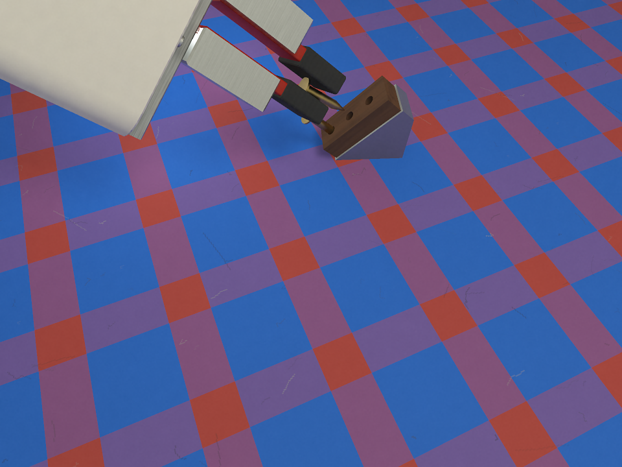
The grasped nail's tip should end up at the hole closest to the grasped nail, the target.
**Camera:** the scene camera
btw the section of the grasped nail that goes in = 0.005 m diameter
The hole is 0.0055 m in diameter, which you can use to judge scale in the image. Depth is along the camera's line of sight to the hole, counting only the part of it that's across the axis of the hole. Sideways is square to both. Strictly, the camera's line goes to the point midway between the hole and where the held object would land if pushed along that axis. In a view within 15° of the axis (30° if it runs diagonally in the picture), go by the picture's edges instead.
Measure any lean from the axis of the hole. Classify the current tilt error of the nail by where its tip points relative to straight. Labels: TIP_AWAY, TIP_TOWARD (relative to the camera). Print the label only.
TIP_TOWARD
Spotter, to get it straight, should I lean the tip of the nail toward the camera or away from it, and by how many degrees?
Away from the camera, 3°
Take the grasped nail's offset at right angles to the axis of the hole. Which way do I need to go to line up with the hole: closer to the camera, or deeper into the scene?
Deeper into the scene.
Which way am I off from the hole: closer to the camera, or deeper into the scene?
Closer to the camera.
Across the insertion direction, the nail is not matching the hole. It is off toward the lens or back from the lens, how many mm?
Toward the lens, 4.0 mm.
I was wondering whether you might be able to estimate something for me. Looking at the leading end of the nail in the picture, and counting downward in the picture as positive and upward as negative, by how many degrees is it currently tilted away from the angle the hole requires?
-6°
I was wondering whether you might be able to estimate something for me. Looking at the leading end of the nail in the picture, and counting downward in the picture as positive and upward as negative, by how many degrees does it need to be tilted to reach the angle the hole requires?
+6°
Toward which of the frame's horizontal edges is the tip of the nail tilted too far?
Toward the top edge
